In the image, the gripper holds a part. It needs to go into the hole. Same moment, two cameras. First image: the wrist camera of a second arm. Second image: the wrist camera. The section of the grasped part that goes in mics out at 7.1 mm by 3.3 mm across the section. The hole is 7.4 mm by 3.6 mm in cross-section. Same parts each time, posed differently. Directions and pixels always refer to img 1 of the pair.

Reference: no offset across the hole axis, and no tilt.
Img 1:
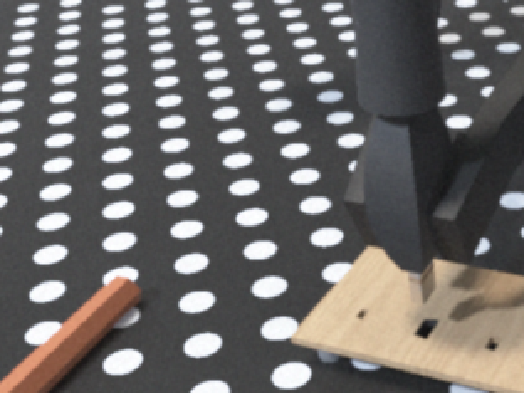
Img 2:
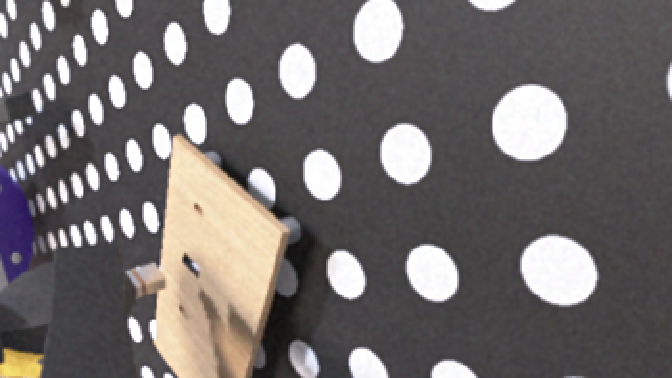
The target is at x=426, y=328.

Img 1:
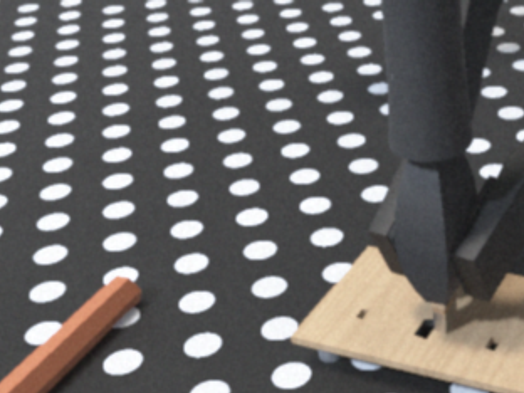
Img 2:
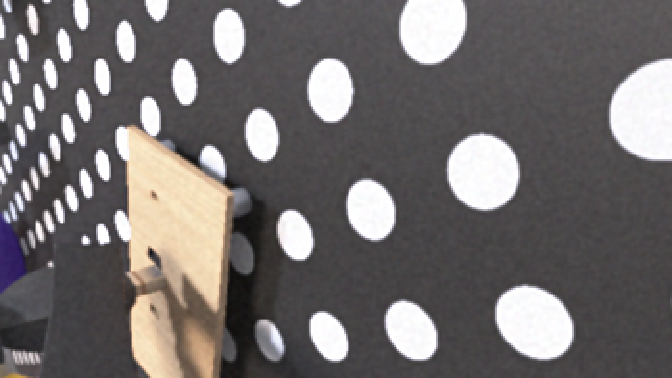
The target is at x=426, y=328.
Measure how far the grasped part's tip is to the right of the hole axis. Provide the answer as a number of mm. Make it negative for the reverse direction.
4

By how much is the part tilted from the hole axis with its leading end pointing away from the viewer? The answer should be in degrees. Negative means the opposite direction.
0

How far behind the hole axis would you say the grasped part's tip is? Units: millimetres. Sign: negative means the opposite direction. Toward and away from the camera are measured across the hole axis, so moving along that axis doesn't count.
1

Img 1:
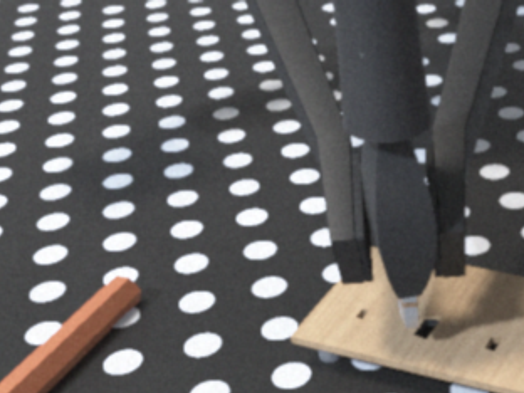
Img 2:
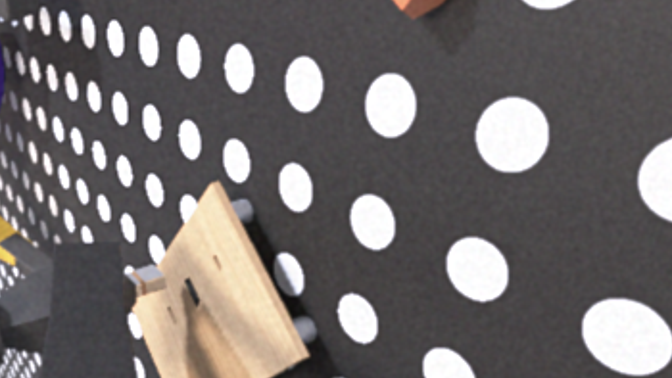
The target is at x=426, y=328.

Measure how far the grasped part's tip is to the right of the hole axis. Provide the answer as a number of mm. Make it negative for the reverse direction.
-3

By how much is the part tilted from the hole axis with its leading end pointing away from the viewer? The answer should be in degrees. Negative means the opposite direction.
-1

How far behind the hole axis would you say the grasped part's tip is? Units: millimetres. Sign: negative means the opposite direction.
-5

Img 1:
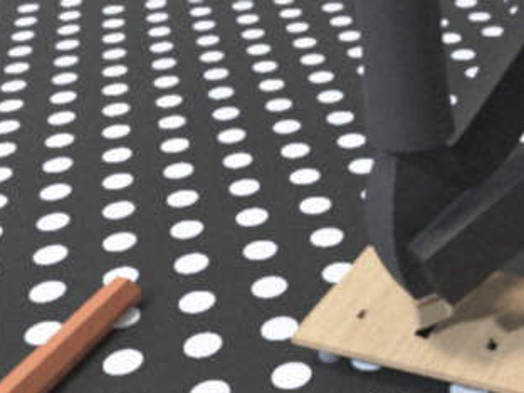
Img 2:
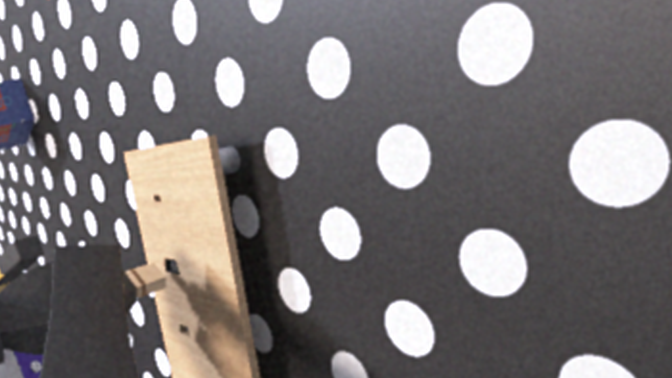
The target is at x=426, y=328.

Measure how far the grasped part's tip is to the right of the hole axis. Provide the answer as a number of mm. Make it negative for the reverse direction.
1

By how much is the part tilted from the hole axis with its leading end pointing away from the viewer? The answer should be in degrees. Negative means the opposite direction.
0

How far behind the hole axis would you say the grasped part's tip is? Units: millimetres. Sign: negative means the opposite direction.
-1
